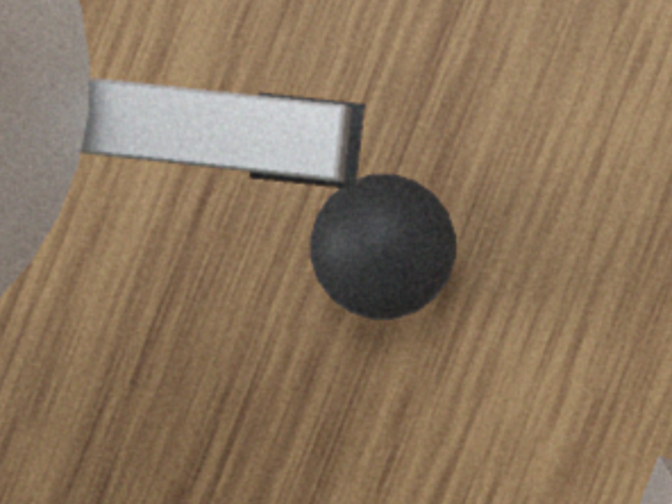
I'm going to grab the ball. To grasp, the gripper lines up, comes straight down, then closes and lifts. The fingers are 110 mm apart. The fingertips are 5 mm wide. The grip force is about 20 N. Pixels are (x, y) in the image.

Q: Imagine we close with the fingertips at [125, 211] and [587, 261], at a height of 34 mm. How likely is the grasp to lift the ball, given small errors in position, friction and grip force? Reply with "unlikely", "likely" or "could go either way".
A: unlikely
